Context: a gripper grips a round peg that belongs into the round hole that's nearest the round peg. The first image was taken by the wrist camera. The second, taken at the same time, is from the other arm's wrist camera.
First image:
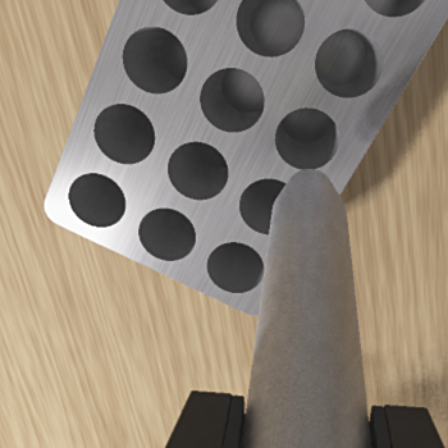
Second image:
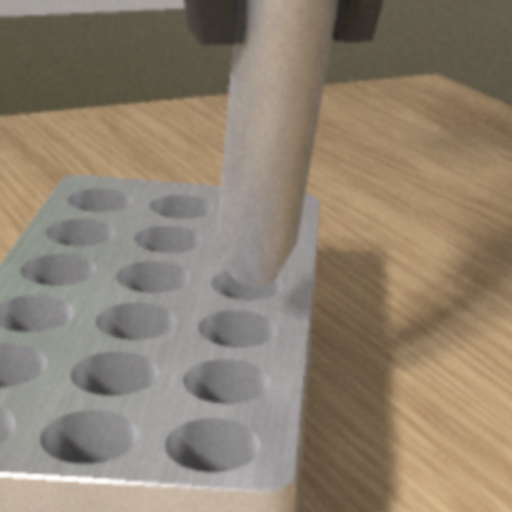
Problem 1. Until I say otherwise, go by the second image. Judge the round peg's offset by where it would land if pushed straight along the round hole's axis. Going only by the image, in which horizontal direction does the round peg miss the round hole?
Rightward
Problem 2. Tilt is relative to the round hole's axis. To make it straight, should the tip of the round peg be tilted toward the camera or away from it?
The tip should be tilted 15° toward the camera.
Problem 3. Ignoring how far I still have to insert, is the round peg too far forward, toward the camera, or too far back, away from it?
It's too far forward.
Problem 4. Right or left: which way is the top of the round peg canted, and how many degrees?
Right, 5 degrees
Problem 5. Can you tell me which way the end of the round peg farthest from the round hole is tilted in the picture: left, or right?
Right
